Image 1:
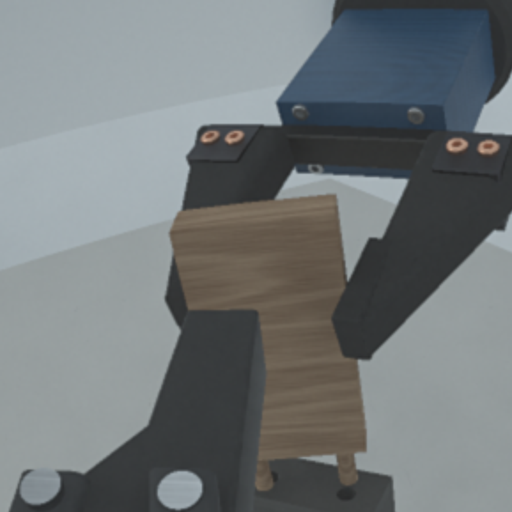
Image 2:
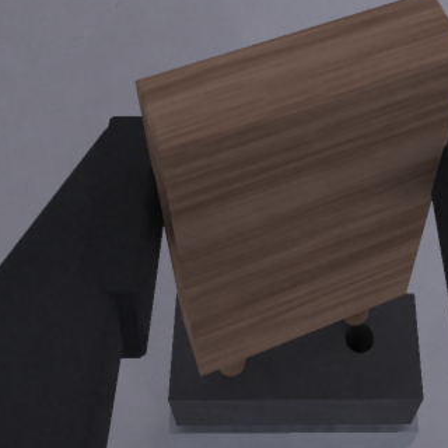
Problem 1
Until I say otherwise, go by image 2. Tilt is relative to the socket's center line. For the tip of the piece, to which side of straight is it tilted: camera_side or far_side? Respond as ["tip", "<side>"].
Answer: ["tip", "camera_side"]
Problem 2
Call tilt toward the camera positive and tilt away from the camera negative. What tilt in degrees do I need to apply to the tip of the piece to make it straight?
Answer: -3°
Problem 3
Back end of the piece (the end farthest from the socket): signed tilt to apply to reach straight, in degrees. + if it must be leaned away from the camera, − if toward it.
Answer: -3°
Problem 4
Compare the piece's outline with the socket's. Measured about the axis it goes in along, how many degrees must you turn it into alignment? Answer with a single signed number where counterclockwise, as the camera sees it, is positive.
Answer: -21 degrees
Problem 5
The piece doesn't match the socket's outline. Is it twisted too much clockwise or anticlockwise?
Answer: anticlockwise
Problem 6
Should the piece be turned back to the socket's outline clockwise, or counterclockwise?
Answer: clockwise
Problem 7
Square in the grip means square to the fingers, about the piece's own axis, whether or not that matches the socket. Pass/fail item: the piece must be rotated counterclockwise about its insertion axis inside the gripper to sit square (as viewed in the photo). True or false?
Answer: False
